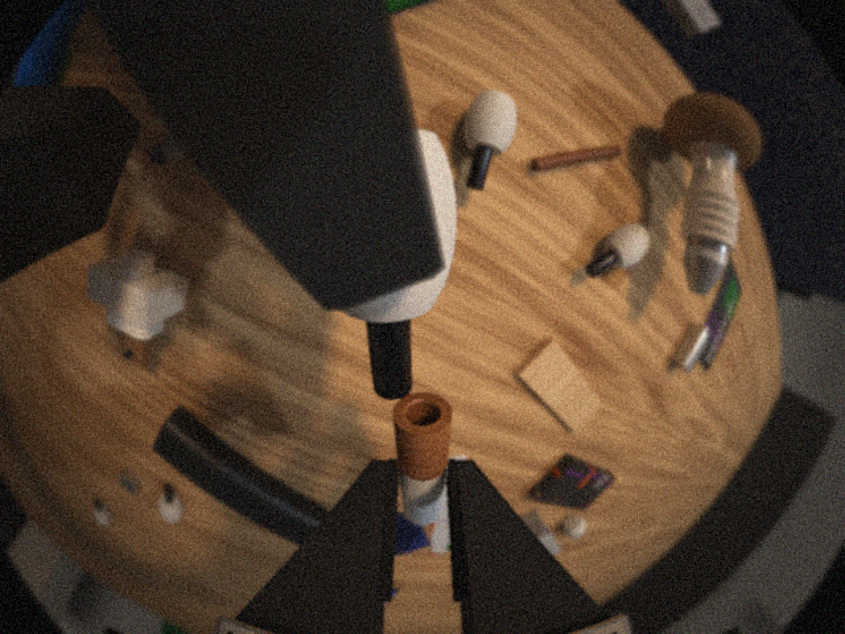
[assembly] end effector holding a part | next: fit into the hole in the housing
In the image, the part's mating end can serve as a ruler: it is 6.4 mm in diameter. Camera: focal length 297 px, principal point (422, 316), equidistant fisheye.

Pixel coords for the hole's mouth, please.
(422, 411)
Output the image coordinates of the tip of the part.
(392, 387)
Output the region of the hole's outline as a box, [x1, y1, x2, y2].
[405, 400, 439, 424]
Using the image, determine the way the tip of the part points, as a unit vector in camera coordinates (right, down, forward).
[0.00, 0.89, 0.46]
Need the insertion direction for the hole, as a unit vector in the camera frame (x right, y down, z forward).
[0.00, 0.89, 0.46]
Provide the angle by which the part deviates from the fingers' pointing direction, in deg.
19°
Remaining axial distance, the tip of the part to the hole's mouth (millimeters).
9.4 mm
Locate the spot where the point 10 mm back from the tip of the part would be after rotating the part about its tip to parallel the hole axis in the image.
(389, 334)
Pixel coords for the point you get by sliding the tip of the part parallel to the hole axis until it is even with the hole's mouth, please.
(396, 425)
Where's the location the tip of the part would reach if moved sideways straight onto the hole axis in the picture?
(422, 373)
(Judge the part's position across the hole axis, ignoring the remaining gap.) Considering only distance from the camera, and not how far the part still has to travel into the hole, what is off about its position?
It is too close to the camera
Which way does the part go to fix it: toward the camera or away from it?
Away from the camera, 3.4 mm.
